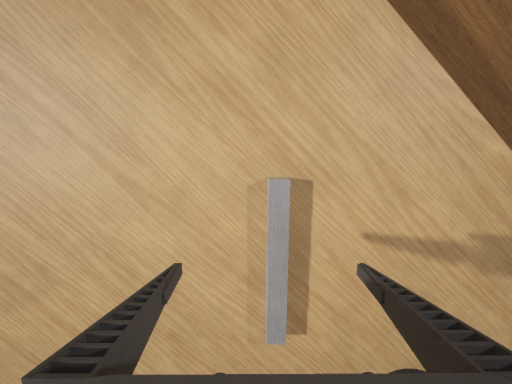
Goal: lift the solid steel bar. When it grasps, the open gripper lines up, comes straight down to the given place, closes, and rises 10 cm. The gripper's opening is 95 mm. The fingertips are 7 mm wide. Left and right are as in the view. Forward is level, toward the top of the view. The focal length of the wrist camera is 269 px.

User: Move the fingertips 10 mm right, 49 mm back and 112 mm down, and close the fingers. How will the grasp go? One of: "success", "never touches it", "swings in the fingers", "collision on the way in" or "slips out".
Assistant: success

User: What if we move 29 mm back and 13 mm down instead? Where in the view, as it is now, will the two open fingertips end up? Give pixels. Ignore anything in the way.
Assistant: [190, 302] and [345, 302]

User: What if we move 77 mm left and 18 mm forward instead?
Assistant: [32, 237] and [214, 238]

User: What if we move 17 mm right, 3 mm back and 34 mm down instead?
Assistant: [220, 248] and [361, 248]

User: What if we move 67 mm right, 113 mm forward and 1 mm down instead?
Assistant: [313, 43] and [511, 45]
